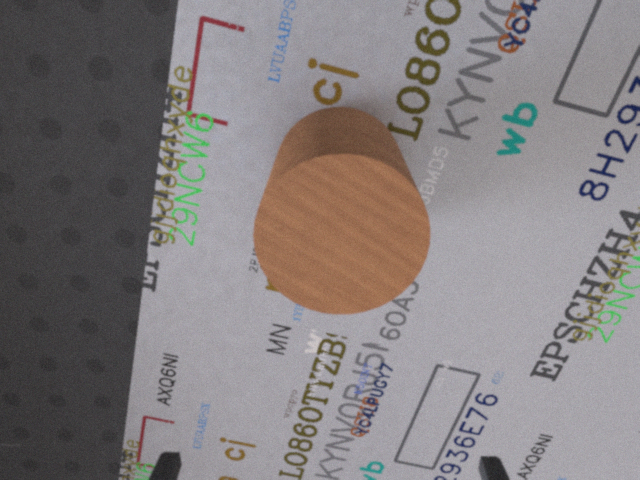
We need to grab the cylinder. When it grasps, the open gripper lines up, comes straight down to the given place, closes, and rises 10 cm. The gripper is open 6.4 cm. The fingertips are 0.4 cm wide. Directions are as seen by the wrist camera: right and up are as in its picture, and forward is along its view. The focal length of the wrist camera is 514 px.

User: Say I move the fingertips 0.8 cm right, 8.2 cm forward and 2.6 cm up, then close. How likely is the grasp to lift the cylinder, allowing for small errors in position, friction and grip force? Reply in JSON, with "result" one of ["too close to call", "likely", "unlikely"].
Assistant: {"result": "unlikely"}

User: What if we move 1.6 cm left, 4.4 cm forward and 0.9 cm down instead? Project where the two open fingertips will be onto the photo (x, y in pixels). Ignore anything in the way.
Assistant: (167, 424) and (378, 426)

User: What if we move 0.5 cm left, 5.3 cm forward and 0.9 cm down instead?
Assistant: (211, 414) and (412, 417)

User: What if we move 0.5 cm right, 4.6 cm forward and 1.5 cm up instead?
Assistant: (236, 345) and (446, 347)

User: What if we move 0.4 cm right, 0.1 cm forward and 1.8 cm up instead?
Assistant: (199, 371) and (494, 374)
